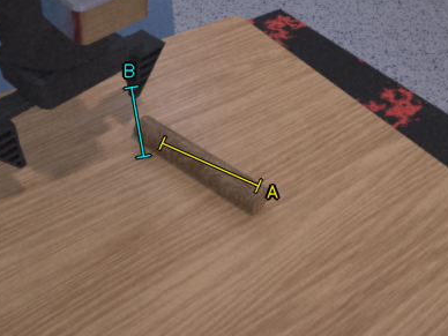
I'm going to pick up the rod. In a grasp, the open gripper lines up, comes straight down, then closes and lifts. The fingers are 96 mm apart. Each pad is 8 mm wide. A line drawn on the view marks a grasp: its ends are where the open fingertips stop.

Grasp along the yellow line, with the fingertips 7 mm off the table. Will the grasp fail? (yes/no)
yes
